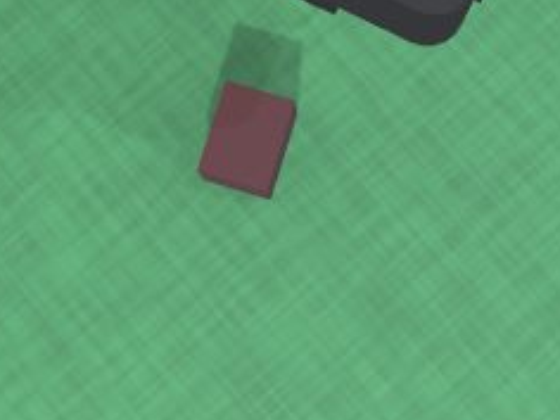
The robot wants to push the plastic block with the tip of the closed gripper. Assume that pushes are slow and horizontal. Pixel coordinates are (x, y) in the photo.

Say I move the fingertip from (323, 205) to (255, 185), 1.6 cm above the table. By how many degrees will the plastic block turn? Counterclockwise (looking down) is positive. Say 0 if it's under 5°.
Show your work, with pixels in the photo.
In the photo, it goes mostly left.
The center of mass is at (248, 141).
The push's line passes below the center of mass.
Pushing left, below the center of mass, turns it clockwise.
Answer: -30
